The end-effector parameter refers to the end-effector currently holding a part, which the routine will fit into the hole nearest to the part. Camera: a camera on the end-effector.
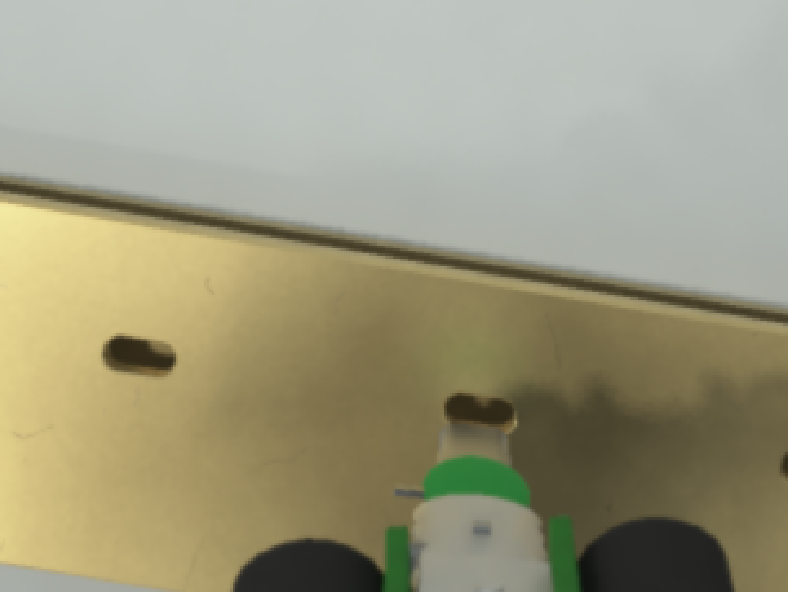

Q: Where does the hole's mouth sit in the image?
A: (479, 414)
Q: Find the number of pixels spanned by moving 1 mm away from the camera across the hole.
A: 11.8
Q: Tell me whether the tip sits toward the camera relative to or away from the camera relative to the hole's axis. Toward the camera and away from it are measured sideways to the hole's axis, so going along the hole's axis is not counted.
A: away
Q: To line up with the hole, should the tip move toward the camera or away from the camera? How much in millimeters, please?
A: toward, 1.0 mm
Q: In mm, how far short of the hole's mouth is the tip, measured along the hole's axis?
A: 3.3 mm
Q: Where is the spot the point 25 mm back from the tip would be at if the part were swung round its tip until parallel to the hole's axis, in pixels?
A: (479, 566)
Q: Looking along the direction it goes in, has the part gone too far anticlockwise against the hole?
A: Yes
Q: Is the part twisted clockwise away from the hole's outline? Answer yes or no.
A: No
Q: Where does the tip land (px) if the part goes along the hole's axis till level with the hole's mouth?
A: (472, 426)
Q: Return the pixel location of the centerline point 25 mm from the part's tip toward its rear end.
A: (479, 565)
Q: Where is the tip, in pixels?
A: (473, 439)
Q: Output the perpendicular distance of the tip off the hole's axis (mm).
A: 1.2 mm
